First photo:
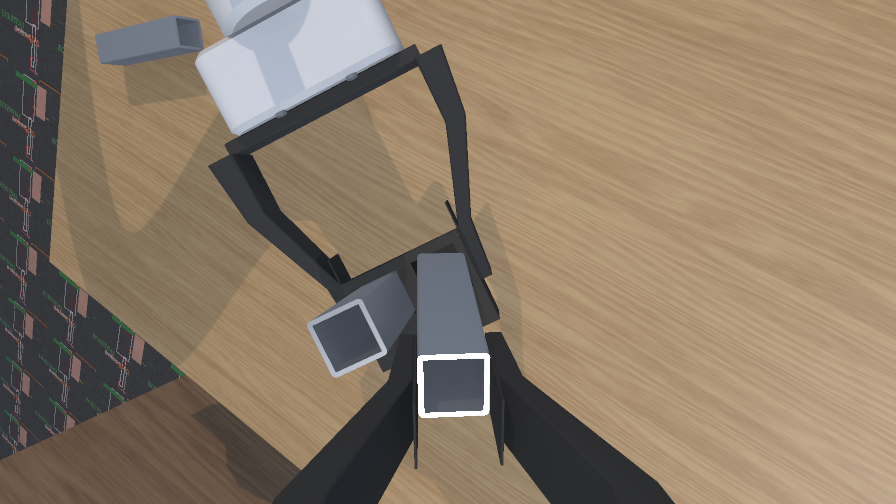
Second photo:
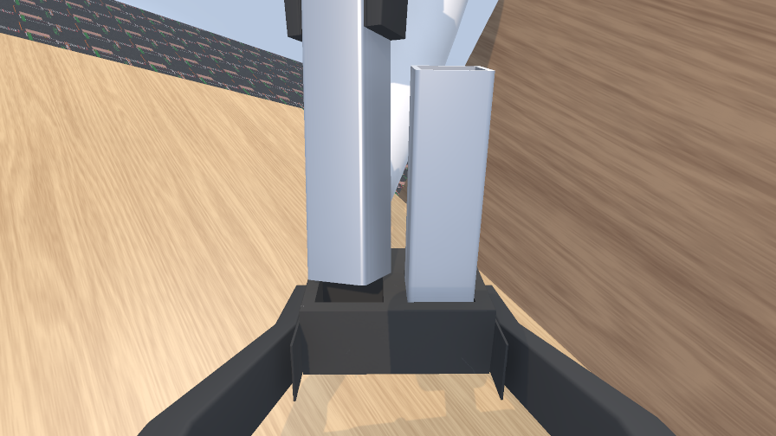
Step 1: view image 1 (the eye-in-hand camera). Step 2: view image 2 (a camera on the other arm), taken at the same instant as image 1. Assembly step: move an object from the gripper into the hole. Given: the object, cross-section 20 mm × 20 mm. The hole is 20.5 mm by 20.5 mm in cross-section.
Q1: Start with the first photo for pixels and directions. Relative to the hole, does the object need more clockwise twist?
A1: No.
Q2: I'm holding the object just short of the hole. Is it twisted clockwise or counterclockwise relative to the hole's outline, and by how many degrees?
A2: Clockwise, 25 degrees.
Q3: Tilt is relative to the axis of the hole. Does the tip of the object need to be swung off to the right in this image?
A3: Yes.
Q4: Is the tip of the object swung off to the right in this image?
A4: No.
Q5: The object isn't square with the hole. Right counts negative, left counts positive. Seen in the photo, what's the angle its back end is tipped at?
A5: -7°
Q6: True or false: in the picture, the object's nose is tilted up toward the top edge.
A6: True
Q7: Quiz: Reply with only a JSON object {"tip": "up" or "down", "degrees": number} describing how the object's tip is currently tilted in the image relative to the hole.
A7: {"tip": "up", "degrees": 13}
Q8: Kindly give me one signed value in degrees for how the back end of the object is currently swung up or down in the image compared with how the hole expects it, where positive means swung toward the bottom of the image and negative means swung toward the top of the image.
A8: +13°
